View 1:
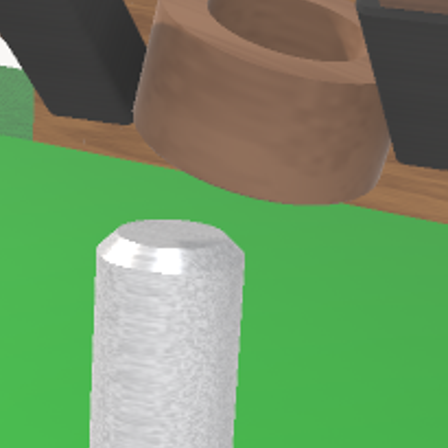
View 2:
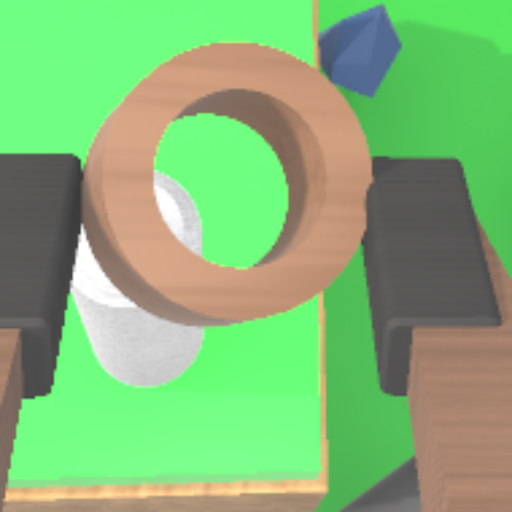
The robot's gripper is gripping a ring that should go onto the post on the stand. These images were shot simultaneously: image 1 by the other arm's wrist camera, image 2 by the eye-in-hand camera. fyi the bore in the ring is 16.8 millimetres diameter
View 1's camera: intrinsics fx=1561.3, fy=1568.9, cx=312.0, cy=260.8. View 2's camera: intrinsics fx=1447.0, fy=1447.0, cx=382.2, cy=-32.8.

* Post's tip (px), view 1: x=172, y=233
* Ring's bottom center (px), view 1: x=257, y=142
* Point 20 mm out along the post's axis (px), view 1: x=181, y=44
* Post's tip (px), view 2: x=128, y=230
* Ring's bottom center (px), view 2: x=208, y=195
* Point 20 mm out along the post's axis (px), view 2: x=118, y=174
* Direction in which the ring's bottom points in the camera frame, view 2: [-0.35, 0.28, 0.90]
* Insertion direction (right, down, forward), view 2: [-0.11, 0.43, 0.90]
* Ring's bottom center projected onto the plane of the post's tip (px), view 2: x=208, y=224
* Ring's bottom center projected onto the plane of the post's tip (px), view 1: x=250, y=244
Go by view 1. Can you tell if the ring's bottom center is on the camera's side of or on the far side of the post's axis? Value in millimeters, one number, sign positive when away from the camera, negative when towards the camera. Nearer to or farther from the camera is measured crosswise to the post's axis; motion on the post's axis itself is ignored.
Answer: -2.2
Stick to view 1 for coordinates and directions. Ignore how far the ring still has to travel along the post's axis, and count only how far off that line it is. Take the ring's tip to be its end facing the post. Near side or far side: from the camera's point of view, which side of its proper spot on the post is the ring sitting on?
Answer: Near side
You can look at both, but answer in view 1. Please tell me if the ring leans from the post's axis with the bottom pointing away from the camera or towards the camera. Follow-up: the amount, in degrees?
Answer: Away, 13°
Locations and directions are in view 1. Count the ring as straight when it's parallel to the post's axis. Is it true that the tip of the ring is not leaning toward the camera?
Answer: Yes
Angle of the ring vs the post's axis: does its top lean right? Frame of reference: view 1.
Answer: Yes
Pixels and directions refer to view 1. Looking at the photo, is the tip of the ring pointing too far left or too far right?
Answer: It's pointing too far left.
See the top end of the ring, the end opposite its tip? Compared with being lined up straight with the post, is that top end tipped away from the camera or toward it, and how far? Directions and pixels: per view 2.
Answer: Toward the camera, 10 degrees.
